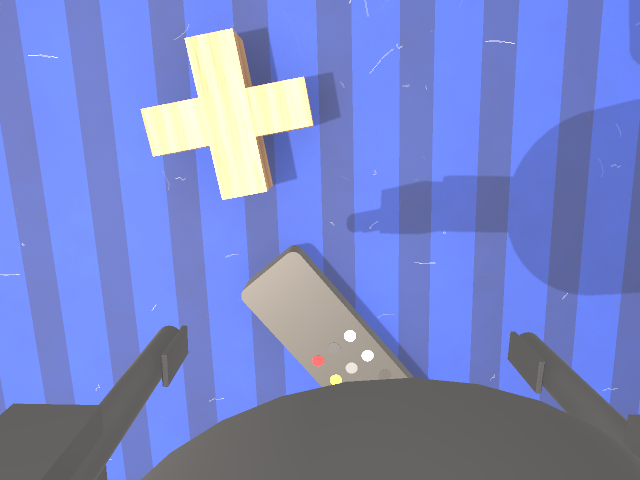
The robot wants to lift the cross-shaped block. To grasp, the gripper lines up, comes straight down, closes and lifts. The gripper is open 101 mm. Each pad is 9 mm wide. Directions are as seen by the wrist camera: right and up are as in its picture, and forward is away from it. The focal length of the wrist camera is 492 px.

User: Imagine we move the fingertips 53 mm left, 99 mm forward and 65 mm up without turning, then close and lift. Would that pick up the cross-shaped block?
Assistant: Yes

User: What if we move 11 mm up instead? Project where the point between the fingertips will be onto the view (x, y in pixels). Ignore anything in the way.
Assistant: (348, 307)

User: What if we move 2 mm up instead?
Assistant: (348, 335)
